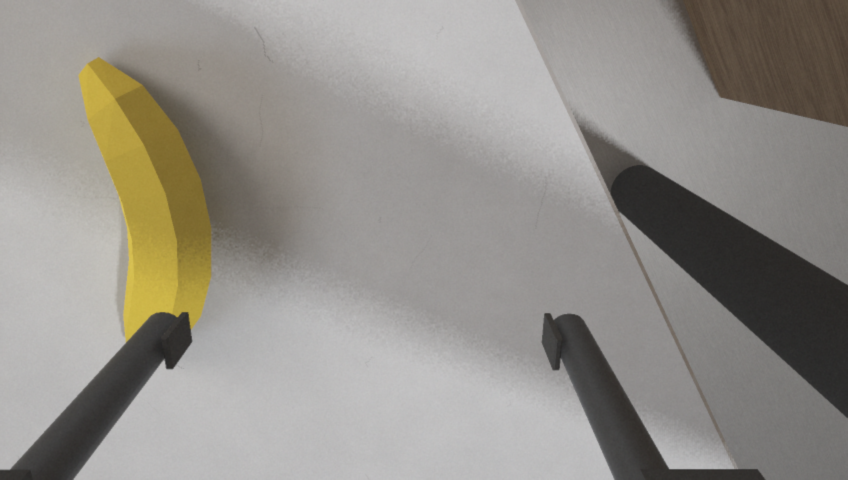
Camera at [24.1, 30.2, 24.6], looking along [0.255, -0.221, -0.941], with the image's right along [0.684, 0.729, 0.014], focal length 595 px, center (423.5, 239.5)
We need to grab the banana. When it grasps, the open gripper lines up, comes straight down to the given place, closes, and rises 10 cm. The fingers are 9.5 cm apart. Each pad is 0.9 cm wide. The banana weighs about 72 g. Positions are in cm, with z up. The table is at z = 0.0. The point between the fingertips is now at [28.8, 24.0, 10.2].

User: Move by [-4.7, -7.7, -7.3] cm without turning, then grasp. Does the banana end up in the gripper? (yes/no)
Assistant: no

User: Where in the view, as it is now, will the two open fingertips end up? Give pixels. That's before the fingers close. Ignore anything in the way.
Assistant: [38, 282] and [280, 283]

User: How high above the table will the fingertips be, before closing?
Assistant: 3.0 cm
